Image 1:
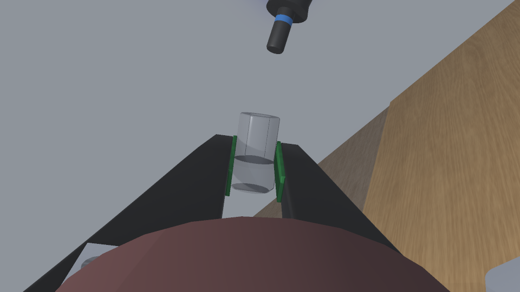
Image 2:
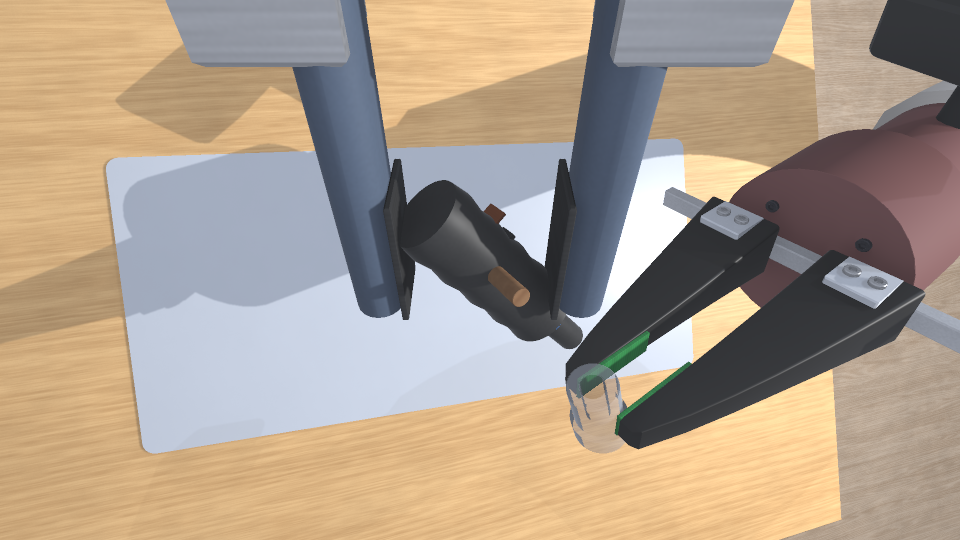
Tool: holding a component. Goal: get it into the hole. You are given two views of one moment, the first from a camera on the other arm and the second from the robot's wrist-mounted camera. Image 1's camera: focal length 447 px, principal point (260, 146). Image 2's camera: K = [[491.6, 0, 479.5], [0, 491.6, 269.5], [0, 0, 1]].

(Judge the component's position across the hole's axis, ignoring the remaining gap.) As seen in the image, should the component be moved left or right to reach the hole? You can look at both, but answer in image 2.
Right
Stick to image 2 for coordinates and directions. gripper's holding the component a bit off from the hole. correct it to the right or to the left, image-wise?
to the right
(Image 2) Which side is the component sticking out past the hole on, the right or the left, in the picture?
left
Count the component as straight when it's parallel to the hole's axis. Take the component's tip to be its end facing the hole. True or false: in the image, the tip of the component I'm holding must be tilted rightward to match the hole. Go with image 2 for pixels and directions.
False
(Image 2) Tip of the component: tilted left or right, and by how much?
Right by 22°
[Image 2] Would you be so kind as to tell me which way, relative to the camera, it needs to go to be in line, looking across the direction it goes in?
Toward the camera
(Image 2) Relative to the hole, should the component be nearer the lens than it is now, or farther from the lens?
Nearer
